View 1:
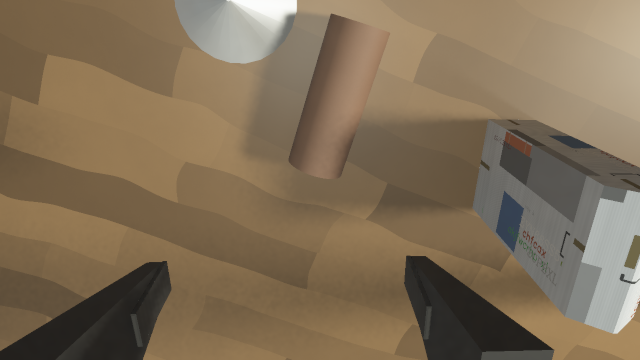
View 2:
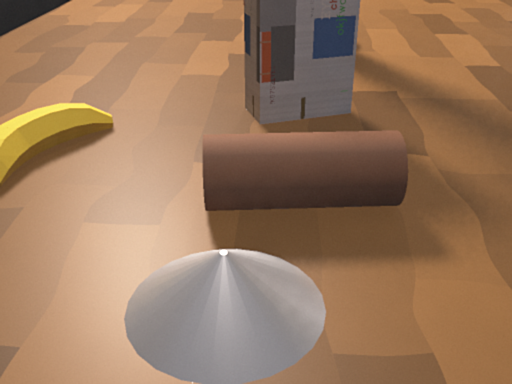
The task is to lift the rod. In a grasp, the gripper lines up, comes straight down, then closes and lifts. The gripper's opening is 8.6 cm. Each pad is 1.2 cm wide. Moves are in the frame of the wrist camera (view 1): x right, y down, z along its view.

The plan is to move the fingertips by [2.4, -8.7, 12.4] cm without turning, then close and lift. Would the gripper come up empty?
Yes

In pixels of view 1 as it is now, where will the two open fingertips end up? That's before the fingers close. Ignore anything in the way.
[273, 101] and [402, 99]

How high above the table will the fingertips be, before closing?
2.9 cm
